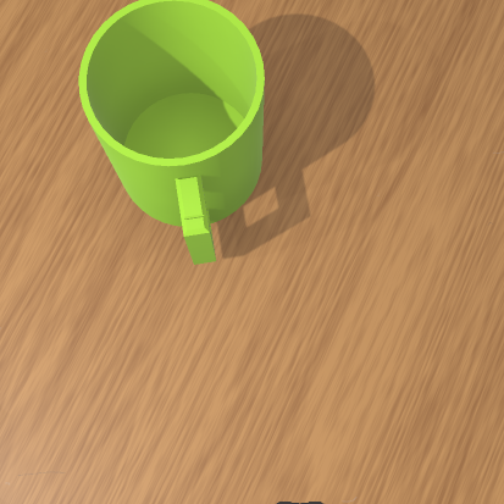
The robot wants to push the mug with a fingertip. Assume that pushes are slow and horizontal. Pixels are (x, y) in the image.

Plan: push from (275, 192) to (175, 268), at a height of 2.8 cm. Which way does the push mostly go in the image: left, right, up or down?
left

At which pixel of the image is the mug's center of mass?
(185, 139)

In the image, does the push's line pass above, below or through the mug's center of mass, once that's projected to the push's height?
Below it

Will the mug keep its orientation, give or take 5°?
No.
